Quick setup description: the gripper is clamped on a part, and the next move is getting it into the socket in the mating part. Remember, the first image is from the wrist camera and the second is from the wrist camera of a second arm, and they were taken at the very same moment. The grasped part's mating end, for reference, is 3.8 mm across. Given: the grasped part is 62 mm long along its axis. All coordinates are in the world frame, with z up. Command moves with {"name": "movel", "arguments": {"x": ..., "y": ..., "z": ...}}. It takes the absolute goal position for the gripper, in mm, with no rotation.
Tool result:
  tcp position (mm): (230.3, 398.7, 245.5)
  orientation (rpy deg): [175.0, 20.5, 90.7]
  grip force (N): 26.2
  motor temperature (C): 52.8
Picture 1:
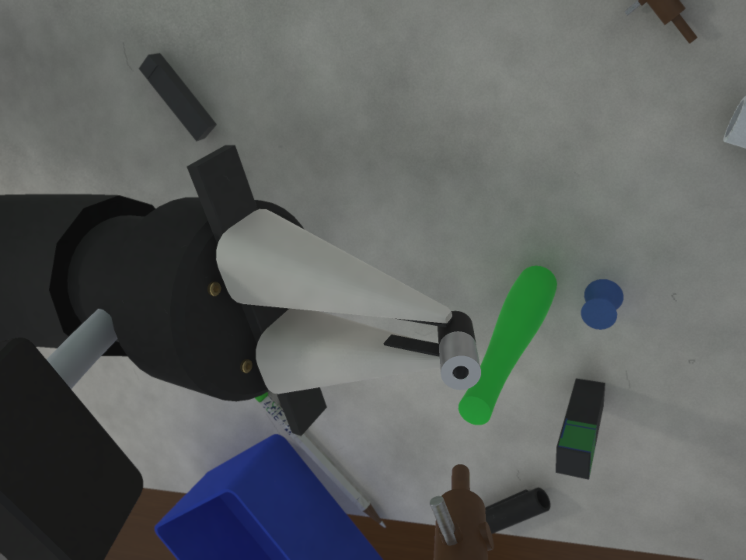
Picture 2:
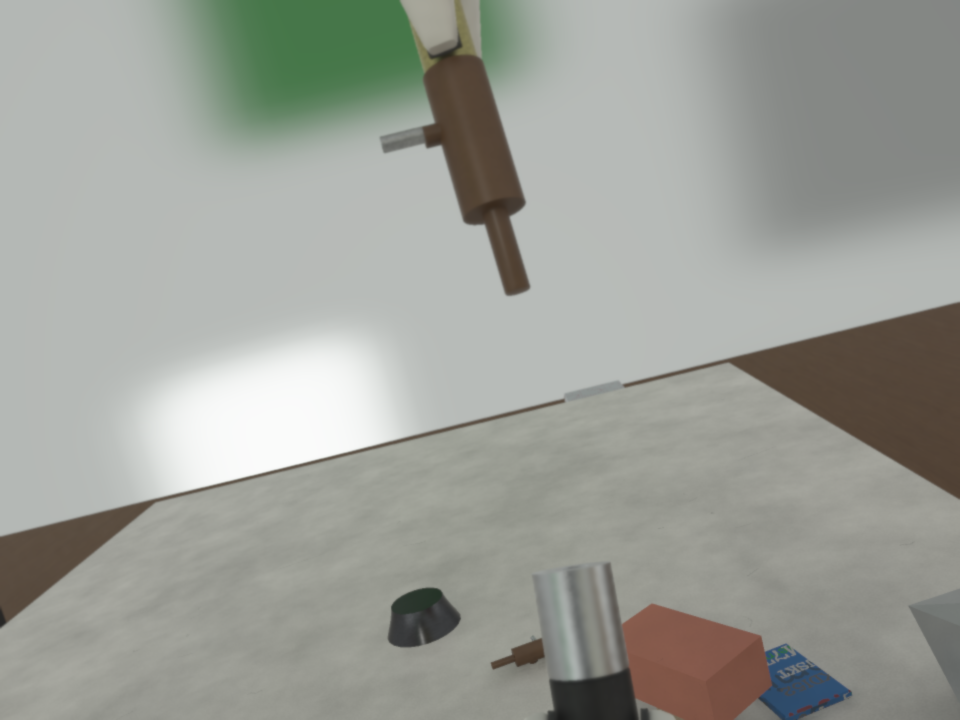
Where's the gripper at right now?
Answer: (230.3, 398.7, 245.5)
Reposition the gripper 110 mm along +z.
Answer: {"name": "movel", "arguments": {"x": 230.3, "y": 398.7, "z": 355.5}}
